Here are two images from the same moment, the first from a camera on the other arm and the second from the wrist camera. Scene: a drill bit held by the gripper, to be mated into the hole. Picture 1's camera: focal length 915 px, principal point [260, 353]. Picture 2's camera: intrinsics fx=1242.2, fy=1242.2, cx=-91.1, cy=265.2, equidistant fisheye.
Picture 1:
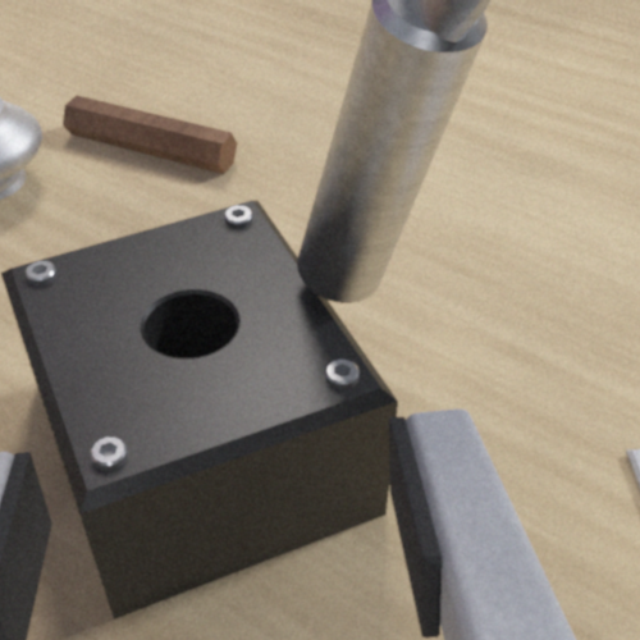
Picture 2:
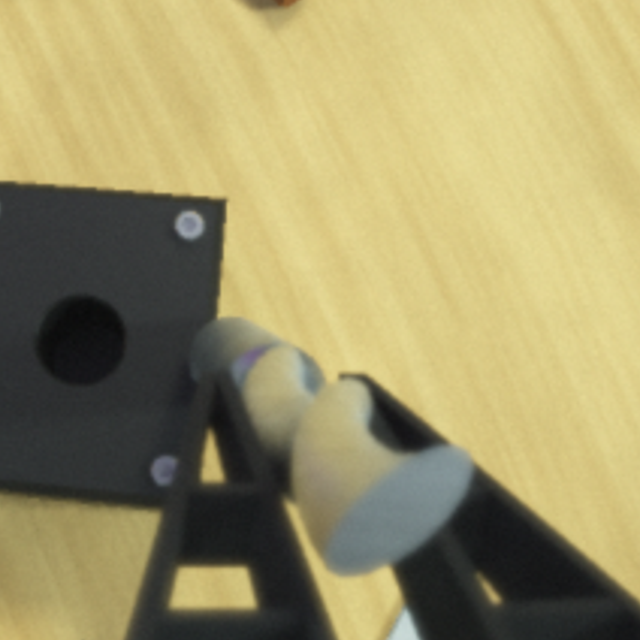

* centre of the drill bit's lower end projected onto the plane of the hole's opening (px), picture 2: [229, 359]
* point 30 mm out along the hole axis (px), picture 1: [166, 138]
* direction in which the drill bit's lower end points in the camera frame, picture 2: [0.14, -0.03, 0.99]
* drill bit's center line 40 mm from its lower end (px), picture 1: [417, 47]
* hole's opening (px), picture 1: [190, 322]

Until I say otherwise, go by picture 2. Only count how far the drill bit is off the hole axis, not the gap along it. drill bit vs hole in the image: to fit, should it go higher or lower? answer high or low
high

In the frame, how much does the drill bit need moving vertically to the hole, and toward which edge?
3.8 mm, toward the top edge

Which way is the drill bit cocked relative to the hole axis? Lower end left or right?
left

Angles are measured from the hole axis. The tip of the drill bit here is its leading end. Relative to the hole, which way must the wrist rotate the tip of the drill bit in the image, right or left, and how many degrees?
Right, 3.9 degrees
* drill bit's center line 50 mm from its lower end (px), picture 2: [282, 405]
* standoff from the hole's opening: 1.4 mm
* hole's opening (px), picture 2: [80, 340]

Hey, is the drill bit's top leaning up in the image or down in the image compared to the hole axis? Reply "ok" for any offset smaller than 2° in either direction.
down

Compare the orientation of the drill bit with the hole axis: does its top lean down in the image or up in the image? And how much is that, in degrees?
down, 14.6°
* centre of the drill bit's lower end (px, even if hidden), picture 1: [337, 273]
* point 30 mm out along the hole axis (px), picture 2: [61, 302]
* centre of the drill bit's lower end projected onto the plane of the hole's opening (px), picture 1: [337, 280]
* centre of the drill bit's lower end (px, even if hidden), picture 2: [229, 357]
